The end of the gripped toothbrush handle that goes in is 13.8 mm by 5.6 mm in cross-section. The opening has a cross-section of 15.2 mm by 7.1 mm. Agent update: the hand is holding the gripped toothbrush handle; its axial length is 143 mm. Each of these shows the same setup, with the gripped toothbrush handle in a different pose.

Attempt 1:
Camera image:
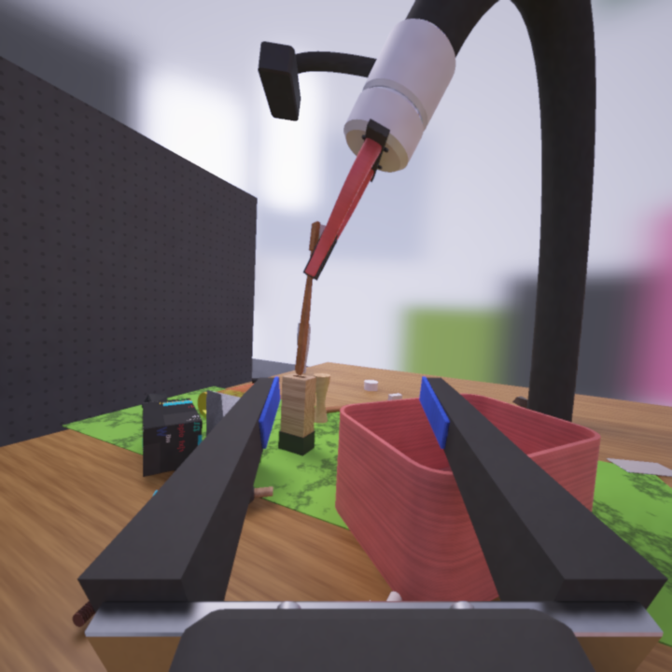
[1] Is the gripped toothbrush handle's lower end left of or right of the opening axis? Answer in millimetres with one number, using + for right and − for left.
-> -0.9

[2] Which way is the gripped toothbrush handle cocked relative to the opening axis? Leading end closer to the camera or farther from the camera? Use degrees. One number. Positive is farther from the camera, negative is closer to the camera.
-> 3
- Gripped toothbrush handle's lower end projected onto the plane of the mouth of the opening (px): (298, 376)
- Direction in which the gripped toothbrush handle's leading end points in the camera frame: [-0.13, 0.99, 0.11]

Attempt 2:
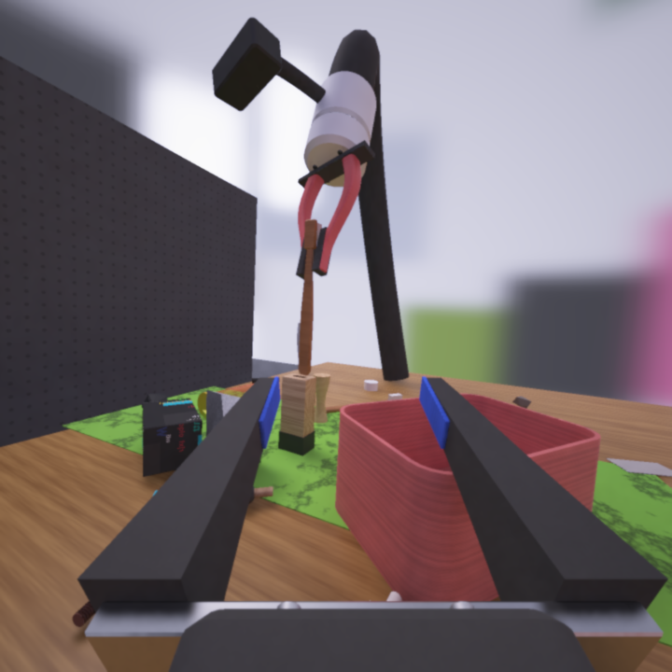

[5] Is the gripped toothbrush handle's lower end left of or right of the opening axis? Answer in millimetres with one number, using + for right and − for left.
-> 4.6

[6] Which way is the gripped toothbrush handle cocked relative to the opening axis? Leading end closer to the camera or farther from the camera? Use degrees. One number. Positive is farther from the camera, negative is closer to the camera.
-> 3
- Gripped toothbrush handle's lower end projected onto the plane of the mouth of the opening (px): (304, 377)
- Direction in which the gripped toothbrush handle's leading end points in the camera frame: [-0.06, 0.99, 0.12]

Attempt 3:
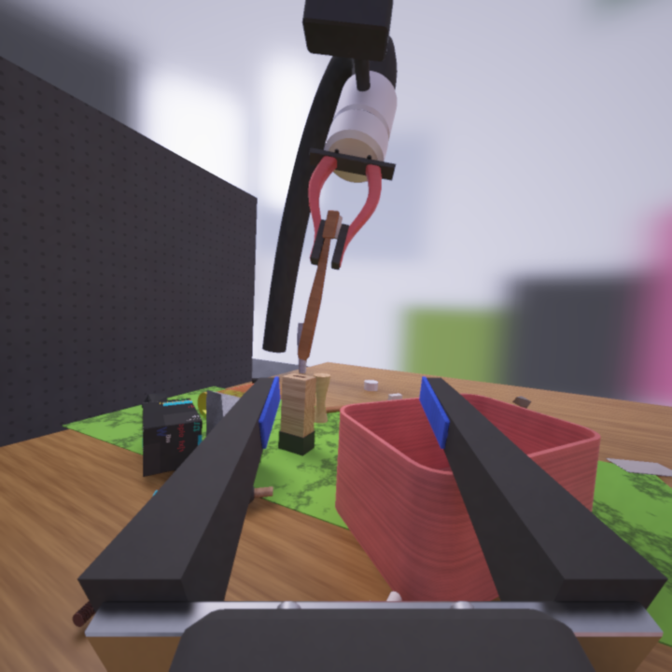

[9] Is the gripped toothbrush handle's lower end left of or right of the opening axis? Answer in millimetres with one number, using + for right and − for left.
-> 2.1

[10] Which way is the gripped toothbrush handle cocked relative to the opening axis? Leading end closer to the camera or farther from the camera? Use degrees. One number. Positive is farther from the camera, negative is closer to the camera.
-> 2
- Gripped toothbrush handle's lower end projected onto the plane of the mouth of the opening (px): (301, 376)
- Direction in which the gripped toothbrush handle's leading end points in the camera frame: [-0.22, 0.97, 0.09]
